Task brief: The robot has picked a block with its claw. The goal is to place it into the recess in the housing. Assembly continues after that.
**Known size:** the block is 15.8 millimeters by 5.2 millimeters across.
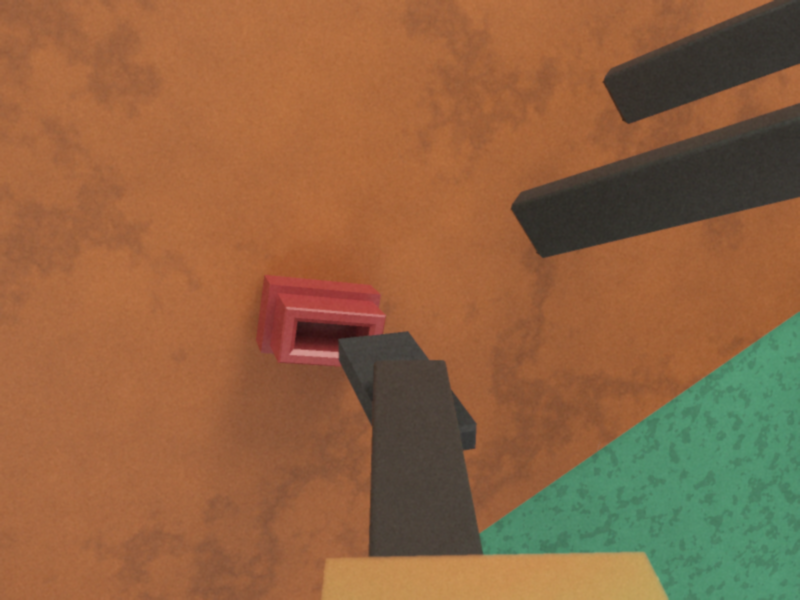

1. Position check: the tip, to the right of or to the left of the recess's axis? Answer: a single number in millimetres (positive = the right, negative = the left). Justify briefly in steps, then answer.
Tip at (372, 344), recess at (333, 339)
Gap along the axis ≈ 12.0 mm
Pushed straight in, it lands at (359, 328)
Its miss has a component of 26.5 px to the right
Scale that way ≈ 4.18 px/mm
Offset = 26.5 / 4.18 = 6.3 mm
Answer: 6.3

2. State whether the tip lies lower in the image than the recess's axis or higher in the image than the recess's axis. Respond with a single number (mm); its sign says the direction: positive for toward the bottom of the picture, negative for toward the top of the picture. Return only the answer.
-2.1

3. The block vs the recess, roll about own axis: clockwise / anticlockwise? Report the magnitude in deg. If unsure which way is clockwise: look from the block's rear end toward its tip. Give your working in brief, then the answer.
Across its tip, its midline runs from (341, 347) to (403, 340)
Matched to the recess, that would run from (341, 342) to (402, 346)
So it's rolled about 11° anticlockwise
Answer: 11 degrees anticlockwise

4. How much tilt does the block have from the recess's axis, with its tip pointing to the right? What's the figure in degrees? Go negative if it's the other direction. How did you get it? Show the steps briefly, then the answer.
Tip at (372, 344)
10 mm back along its center line: (384, 363)
If it were straight, that would be at (385, 358)
The difference has a component of 0.4 px to the left
At about 4.61 px/mm, that's 0.4 / 4.61 = 0.1 mm
Its rear end leans asin(0.1 / 10) = 1° that way, so its tip points to the right
Answer: 1
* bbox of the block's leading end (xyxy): [341, 333, 403, 354]
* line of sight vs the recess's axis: 22 degrees
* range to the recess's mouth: 18.5 cm
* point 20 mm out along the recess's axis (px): (353, 368)
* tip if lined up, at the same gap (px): (344, 355)
